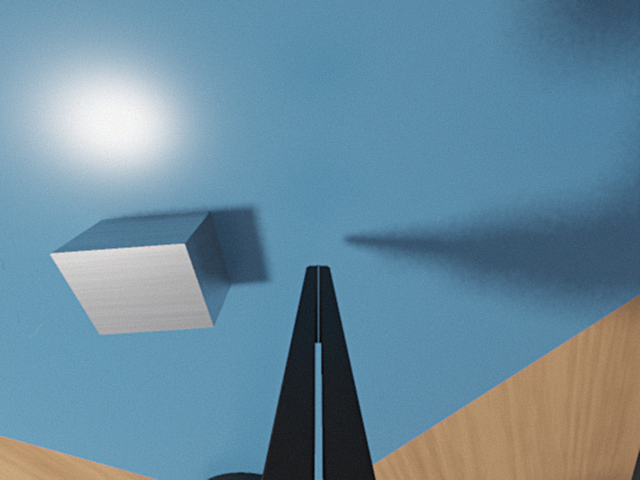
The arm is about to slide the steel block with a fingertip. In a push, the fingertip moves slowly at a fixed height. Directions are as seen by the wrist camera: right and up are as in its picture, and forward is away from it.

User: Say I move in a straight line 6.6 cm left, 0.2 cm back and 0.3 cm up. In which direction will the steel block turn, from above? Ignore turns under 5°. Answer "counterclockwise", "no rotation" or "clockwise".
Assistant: counterclockwise

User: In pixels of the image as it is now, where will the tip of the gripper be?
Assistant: (165, 262)

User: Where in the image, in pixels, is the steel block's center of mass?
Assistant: (156, 271)

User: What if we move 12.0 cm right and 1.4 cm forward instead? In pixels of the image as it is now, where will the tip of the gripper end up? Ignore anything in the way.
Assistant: (565, 265)

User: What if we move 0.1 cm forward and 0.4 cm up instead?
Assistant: (318, 258)

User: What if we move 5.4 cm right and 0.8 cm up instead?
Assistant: (441, 249)
